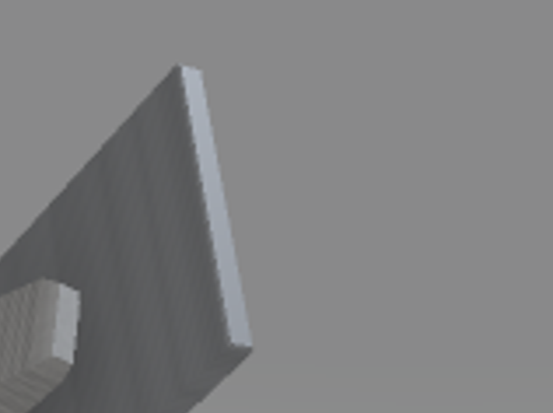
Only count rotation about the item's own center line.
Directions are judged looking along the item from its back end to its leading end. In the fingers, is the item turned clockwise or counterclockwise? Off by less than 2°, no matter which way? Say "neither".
Clockwise

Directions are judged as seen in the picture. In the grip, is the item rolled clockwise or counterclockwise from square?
Counterclockwise

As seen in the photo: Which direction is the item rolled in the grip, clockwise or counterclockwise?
Counterclockwise
